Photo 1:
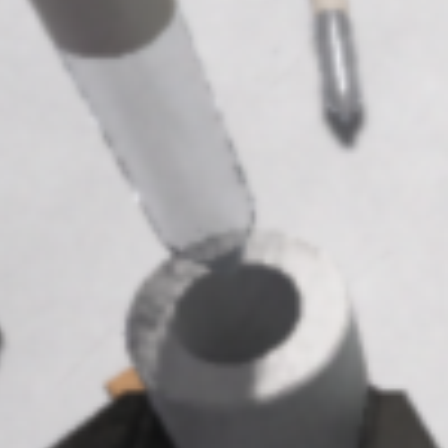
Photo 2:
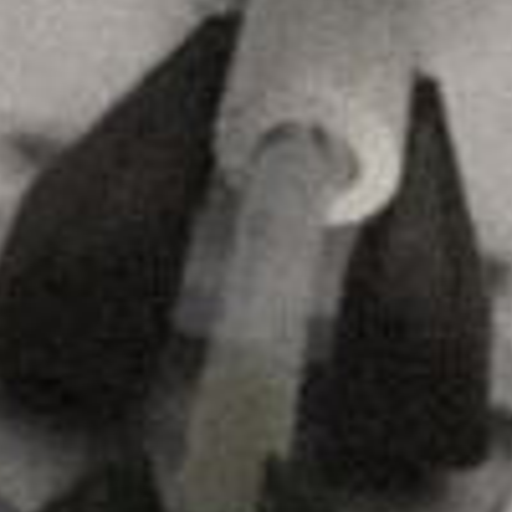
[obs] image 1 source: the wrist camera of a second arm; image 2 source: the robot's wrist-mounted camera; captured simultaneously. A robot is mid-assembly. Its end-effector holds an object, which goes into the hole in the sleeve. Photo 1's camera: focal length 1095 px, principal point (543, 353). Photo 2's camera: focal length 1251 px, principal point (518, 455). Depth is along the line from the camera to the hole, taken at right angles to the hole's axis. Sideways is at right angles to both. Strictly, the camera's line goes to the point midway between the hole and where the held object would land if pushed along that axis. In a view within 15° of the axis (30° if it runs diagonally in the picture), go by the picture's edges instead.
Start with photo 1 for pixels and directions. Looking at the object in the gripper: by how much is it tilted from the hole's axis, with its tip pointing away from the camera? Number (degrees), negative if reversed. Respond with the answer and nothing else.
6.2

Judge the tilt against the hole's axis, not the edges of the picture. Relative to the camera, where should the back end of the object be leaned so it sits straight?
Away from the camera

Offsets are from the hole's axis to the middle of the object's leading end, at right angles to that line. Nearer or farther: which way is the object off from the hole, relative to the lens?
Farther

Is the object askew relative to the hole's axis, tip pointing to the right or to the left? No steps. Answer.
right

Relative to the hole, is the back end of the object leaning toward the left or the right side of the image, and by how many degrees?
Toward the left side, 2.7 degrees

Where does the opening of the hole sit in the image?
(237, 311)

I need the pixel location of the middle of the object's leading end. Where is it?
(228, 265)

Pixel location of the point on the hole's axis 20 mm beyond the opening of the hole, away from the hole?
(172, 136)

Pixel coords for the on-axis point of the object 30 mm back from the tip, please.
(108, 4)

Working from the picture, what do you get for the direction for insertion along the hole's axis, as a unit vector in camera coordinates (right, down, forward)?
[0.00, 0.57, 0.82]

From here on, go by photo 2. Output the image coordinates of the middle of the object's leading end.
(301, 126)

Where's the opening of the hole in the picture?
(307, 162)

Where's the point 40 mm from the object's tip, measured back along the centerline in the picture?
(230, 490)

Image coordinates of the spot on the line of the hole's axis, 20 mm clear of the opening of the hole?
(280, 312)

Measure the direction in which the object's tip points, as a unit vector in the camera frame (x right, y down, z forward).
[0.07, -0.89, 0.46]

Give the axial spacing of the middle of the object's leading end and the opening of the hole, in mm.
0.3 mm

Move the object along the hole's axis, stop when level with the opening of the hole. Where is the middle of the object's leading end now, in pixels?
(301, 125)

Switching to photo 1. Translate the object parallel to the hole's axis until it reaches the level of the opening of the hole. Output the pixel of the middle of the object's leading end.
(228, 267)
